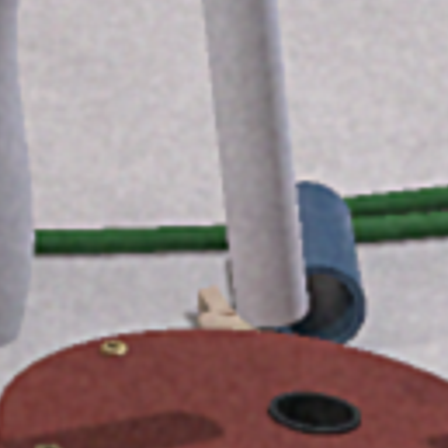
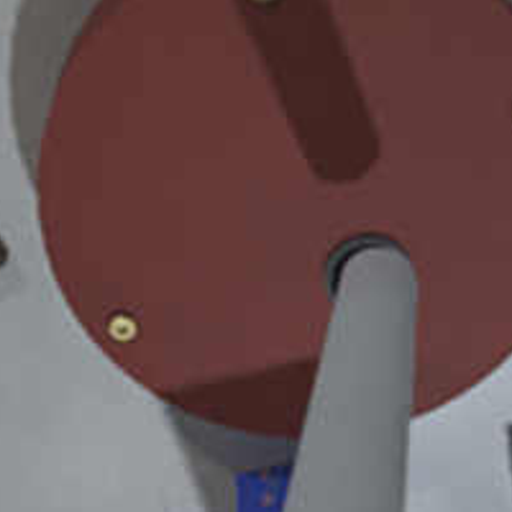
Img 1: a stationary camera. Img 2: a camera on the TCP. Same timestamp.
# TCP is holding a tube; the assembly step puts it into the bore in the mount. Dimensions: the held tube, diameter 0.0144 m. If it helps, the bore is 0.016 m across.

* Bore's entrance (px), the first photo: [315, 410]
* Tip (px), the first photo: [271, 307]
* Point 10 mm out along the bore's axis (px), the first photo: [319, 365]
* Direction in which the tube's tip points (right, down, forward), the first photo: [0.17, 0.88, 0.44]
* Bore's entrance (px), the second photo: [369, 278]
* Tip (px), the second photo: [379, 285]
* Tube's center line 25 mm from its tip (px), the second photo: [372, 327]
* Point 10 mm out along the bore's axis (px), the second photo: [374, 302]
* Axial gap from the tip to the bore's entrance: 2.32 cm
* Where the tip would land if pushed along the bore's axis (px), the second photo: [367, 228]
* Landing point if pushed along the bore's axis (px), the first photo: [261, 411]
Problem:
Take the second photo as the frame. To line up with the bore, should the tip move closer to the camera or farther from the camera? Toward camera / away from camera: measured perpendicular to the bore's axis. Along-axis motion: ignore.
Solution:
Farther
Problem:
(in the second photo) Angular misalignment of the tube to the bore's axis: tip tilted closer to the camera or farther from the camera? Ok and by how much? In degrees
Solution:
14 deg farther
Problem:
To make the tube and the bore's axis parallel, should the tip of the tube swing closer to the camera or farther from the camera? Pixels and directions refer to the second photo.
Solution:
Closer
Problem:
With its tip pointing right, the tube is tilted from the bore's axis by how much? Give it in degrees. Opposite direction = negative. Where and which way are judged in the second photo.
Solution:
6
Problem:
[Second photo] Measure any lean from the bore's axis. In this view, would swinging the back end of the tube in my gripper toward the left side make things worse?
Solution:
Yes
